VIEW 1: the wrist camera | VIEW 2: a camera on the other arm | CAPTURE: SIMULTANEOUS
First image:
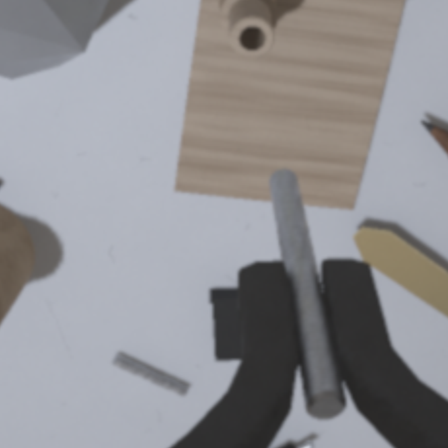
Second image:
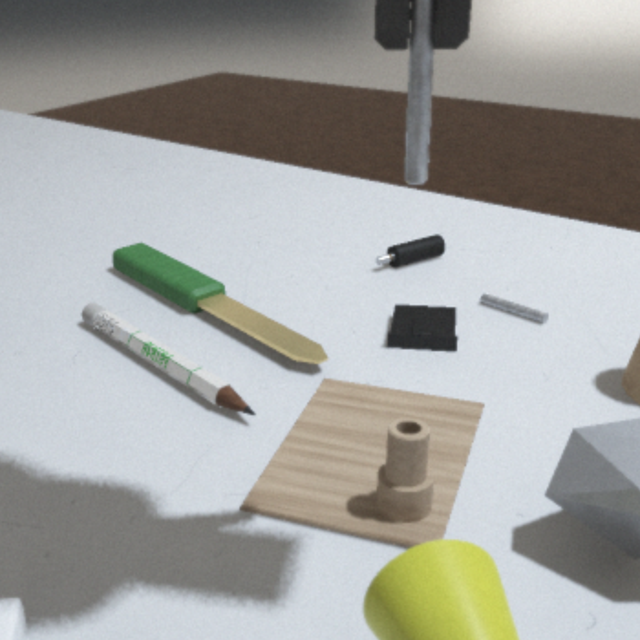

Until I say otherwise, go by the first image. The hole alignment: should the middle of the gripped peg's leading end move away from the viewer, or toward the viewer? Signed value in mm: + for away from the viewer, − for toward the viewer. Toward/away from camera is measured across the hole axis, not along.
0

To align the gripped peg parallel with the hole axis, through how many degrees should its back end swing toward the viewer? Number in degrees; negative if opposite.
-1.8

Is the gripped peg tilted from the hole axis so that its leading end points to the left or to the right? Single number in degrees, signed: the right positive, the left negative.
-1.0
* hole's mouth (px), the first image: (252, 38)
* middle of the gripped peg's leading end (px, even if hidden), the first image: (282, 179)
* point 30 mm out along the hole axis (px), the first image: (260, 95)
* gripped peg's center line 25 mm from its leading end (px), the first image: (300, 269)
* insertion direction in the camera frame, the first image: [-0.04, -0.43, 0.90]
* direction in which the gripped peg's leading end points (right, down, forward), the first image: [-0.05, -0.40, 0.91]
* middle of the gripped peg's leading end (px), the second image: (415, 182)
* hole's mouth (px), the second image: (408, 427)
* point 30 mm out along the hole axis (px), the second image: (415, 317)
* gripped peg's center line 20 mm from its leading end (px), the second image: (420, 83)
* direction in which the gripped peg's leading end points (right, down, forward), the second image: [0.06, 0.85, 0.52]
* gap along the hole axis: 61 mm
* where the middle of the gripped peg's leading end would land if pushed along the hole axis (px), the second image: (401, 426)
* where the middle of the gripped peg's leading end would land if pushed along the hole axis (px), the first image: (260, 38)
